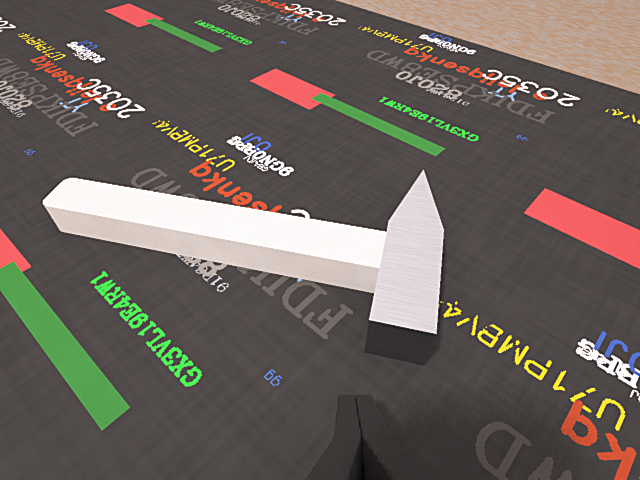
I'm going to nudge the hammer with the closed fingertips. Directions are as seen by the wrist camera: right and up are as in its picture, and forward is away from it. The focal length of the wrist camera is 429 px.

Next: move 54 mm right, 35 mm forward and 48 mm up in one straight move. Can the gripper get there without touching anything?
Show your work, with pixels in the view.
Path of the gripper's tip: (354, 422) to (492, 254)
Height above the table: 13 mm to 21 mm
After 28 mm, a finger hits the hammer at (427, 331).
Answer: No
